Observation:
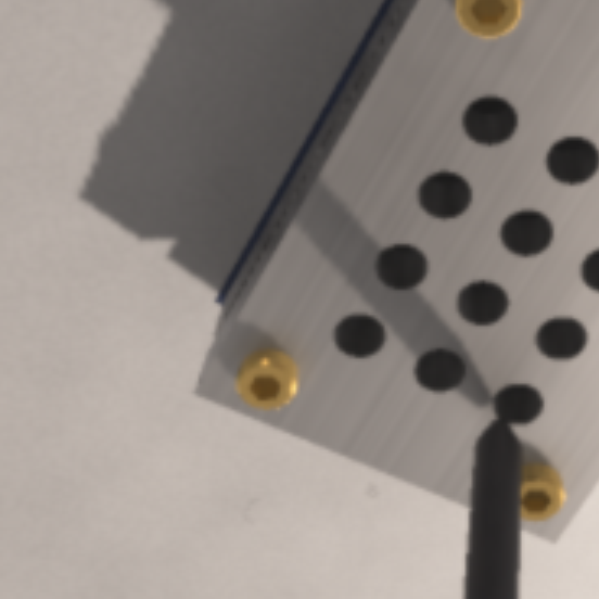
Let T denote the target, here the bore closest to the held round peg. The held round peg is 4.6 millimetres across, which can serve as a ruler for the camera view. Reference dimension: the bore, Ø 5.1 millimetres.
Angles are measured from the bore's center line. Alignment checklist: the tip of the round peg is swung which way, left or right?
right

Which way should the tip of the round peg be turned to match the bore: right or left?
Left

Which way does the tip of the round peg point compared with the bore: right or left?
Right

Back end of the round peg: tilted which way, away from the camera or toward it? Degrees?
Toward the camera, 2°

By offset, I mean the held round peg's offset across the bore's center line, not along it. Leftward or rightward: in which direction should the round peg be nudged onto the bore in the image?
Rightward

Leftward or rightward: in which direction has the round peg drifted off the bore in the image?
Leftward

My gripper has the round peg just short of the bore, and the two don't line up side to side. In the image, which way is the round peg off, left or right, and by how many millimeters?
Left, 1.9 mm

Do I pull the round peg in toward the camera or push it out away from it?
Pull it in toward the camera, 1.5 mm.

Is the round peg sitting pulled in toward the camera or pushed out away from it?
Pushed out away from the camera, 1.5 mm.
